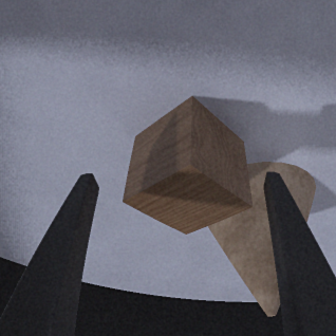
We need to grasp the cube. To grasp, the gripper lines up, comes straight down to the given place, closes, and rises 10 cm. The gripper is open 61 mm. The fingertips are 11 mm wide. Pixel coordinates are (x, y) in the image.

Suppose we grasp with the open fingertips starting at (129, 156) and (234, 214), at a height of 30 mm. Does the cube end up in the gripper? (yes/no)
yes
